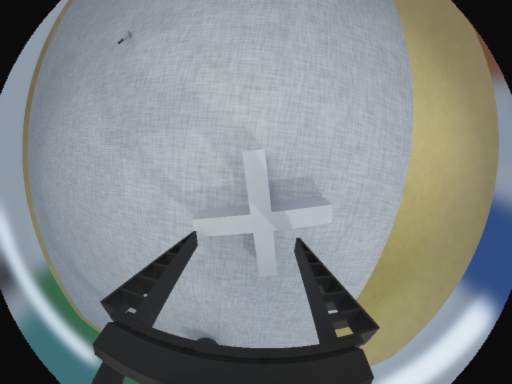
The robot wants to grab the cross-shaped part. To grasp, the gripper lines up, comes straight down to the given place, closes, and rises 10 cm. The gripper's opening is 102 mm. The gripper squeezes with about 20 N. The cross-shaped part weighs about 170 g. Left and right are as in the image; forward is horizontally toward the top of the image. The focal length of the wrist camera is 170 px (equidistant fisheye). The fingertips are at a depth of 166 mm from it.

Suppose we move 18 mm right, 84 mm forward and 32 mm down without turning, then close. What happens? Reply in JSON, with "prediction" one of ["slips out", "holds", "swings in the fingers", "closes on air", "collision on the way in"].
{"prediction": "holds"}

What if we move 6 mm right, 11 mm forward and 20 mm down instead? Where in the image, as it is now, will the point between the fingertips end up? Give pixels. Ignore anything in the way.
[252, 225]

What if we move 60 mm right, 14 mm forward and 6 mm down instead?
[304, 227]

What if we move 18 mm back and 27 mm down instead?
[247, 244]

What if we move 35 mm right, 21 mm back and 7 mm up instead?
[279, 263]

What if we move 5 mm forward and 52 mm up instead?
[239, 272]
